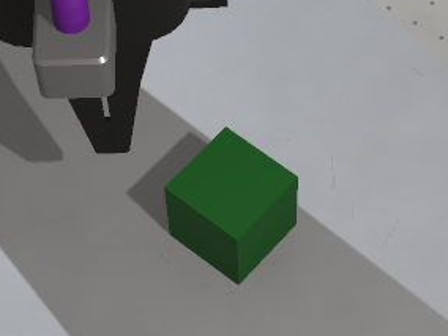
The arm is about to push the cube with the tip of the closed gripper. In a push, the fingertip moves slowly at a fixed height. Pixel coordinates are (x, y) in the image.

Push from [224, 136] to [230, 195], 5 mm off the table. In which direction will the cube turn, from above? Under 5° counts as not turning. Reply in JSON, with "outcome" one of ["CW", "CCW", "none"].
{"outcome": "none"}

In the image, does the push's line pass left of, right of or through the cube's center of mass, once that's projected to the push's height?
Through it

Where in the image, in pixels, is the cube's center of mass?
[232, 206]
